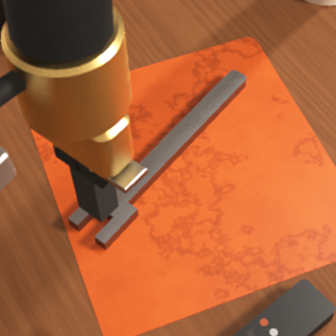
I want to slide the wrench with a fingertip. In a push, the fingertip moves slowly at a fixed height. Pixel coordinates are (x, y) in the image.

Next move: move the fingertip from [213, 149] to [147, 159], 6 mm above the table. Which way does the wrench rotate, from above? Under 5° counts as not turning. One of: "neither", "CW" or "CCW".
neither
